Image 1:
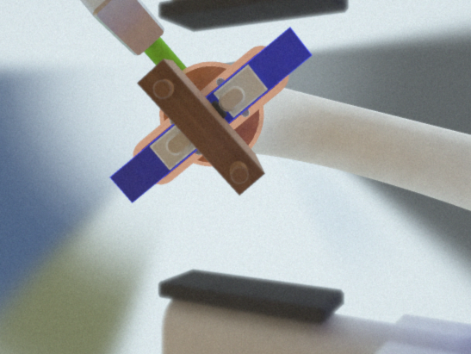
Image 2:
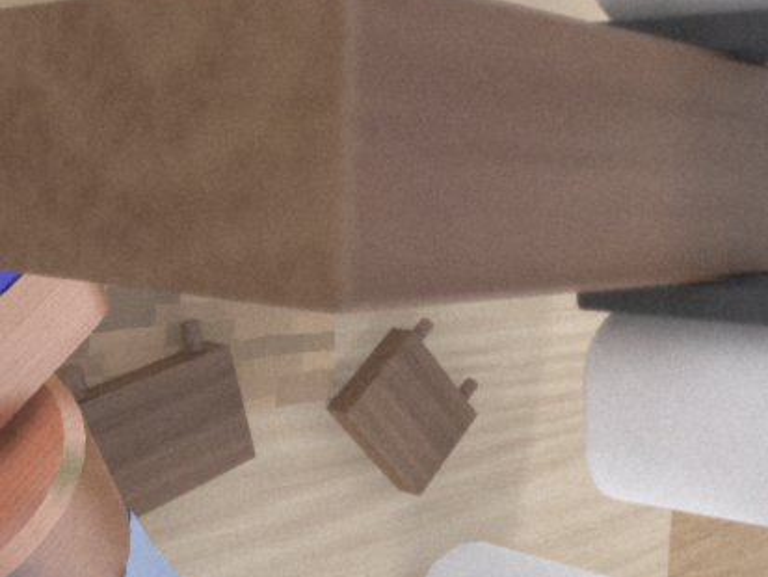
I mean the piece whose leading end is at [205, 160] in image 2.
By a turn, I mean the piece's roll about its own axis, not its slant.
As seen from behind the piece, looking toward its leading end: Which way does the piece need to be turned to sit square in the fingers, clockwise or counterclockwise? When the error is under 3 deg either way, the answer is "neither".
neither
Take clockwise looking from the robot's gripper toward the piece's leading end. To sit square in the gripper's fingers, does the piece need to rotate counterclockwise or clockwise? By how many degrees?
2 deg counterclockwise
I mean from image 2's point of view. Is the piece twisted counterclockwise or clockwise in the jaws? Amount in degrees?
2 deg clockwise
